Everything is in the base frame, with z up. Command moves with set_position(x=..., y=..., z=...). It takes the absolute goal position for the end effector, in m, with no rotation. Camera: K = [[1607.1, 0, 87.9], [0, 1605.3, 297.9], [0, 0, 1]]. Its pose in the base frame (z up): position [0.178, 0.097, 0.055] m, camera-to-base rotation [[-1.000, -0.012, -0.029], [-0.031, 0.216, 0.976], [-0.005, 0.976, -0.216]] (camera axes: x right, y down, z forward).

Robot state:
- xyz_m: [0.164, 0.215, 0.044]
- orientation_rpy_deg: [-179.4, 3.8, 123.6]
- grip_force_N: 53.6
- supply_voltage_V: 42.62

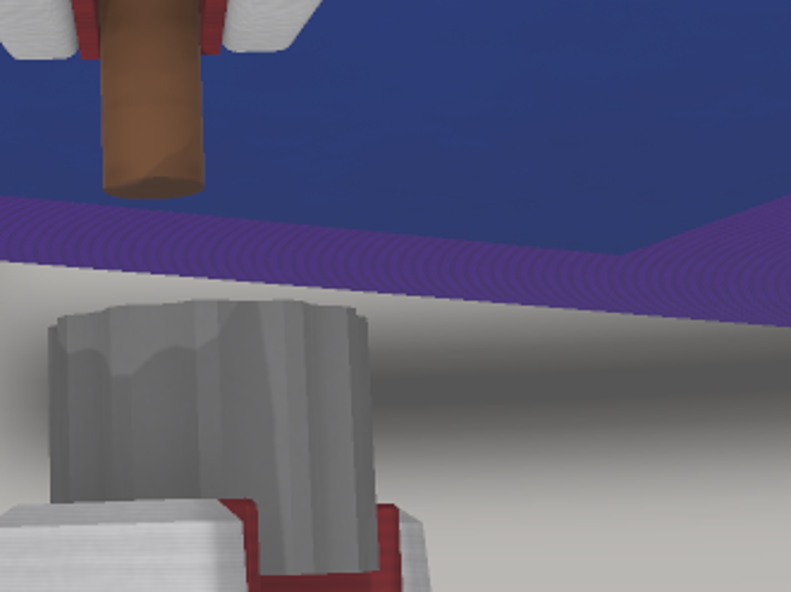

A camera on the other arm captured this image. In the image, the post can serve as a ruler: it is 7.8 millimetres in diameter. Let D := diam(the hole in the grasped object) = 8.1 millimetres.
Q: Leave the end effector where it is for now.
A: set_position(x=0.164, y=0.215, z=0.044)
